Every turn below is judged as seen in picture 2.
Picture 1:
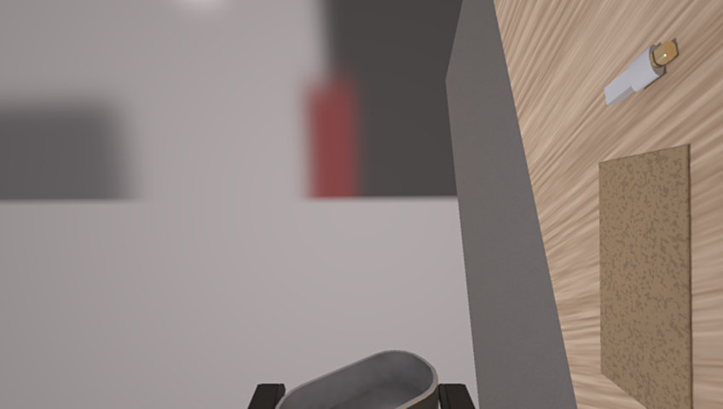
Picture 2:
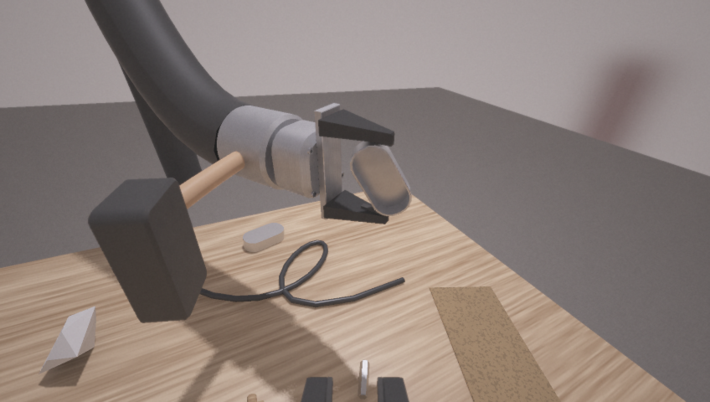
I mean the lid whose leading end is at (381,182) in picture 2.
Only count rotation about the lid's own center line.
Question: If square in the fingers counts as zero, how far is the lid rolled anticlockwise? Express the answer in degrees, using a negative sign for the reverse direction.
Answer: 30

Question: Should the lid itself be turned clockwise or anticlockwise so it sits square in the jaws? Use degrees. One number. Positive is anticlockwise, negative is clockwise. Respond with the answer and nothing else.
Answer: -30
